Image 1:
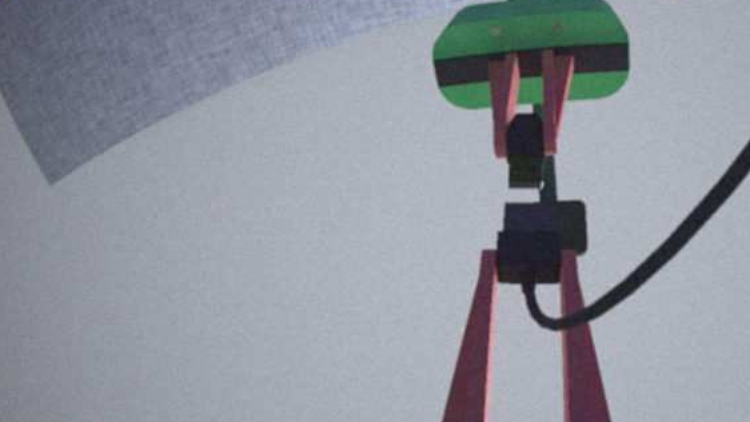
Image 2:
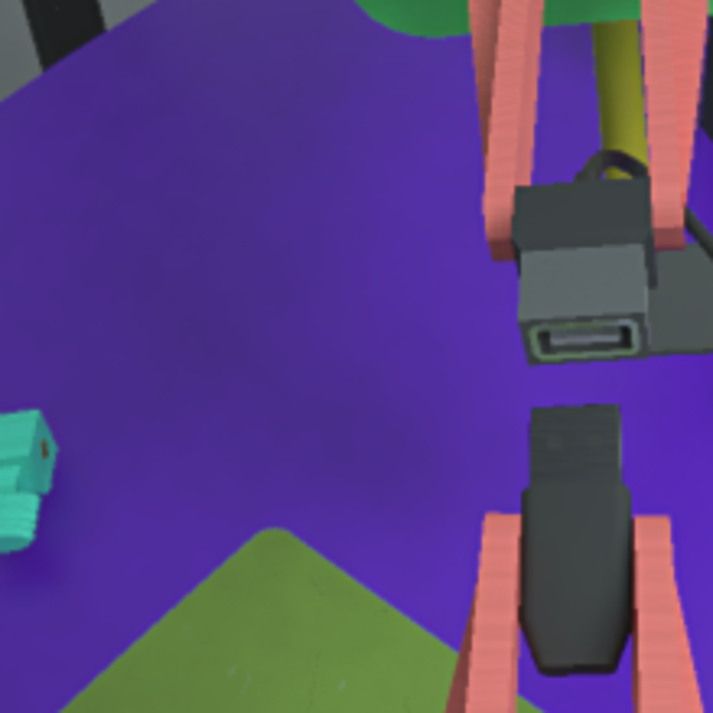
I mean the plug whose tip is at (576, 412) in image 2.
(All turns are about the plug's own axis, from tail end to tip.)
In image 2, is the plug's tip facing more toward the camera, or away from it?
Away
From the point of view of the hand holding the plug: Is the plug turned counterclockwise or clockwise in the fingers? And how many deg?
Counterclockwise, 6°
